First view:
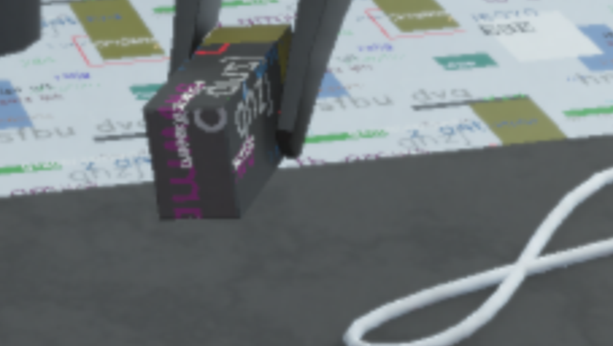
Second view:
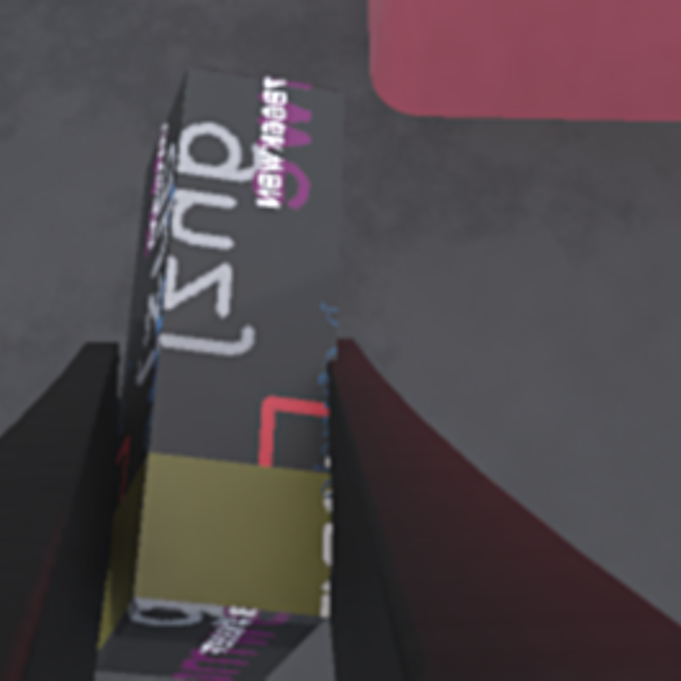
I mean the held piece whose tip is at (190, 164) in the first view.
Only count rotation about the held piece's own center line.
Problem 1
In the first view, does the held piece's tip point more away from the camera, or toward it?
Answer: toward

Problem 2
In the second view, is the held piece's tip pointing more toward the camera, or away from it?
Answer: away

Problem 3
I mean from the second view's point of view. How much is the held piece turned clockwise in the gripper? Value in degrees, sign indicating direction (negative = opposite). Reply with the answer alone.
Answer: 12
